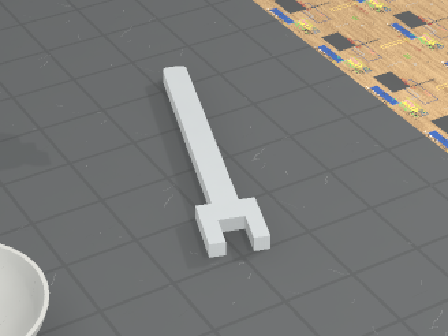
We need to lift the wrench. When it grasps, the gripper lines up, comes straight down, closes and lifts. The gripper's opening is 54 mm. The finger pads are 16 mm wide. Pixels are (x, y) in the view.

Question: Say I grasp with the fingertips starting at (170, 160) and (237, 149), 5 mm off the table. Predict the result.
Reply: It's held firmly, and lifts cleanly.
